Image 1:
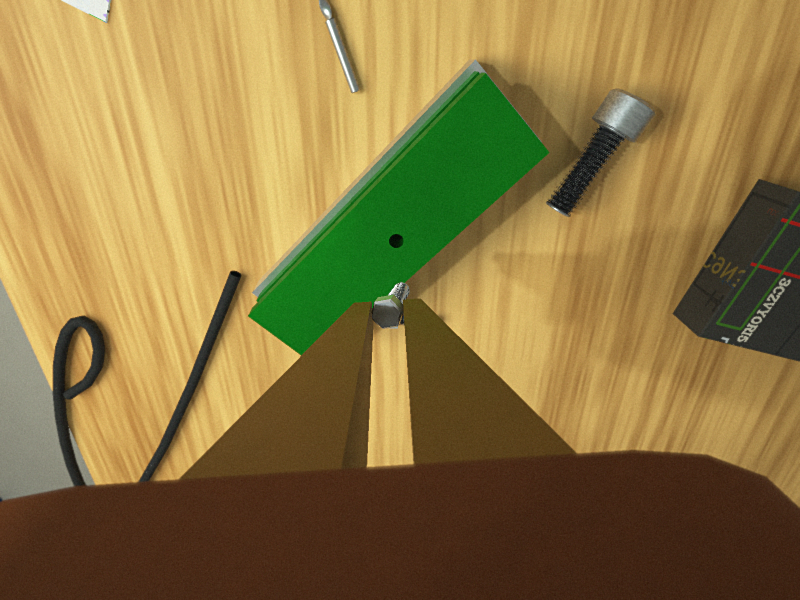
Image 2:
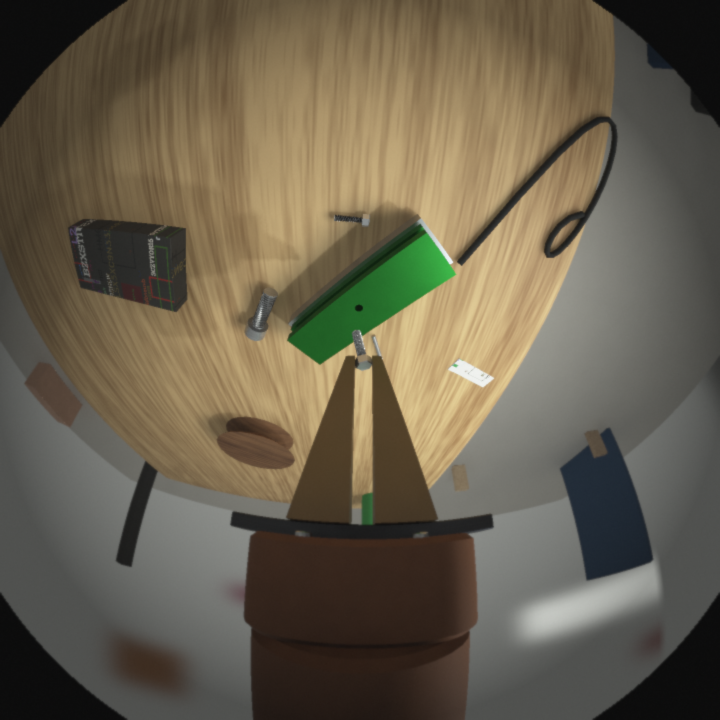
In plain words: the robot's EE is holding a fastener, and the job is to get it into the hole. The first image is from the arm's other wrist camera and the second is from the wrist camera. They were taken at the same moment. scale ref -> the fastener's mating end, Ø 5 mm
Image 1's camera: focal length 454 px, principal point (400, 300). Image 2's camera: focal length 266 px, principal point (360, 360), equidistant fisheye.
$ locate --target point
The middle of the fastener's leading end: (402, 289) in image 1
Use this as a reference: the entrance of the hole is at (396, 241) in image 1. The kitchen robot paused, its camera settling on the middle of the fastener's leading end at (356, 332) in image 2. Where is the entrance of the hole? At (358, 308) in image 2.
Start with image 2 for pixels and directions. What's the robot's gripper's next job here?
Swing the fastener's tail end 12° to the left and 10° toward the viewer, pivoting on its tip. Shift the fastener 1 mm to the right and 4 mm away from the viewer. Then push it straight in.
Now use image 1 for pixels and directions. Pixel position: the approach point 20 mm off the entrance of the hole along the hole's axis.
(397, 263)
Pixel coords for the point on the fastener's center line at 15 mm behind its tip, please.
(391, 305)
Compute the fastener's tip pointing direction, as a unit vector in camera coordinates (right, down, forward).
[0.19, -0.31, 0.93]
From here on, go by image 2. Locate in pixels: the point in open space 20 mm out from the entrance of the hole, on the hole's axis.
(358, 326)
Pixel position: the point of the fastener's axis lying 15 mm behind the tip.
(361, 354)
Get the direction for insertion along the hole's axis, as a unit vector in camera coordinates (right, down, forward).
[0.01, -0.70, 0.72]
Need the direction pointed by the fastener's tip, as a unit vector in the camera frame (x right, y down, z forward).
[-0.19, -0.80, 0.57]
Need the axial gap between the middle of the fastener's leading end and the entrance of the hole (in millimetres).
31
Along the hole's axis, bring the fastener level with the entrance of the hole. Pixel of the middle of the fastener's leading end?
(357, 302)
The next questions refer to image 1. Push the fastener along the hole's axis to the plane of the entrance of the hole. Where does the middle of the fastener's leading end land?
(399, 251)
